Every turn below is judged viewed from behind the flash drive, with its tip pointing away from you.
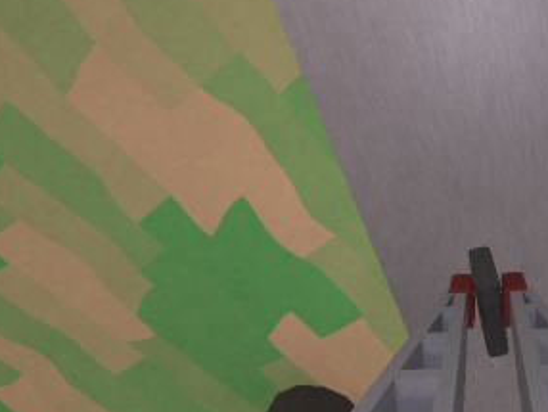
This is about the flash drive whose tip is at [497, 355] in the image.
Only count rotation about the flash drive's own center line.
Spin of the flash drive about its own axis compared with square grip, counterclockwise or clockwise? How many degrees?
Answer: Counterclockwise, 9 deg
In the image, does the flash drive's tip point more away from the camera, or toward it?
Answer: Away
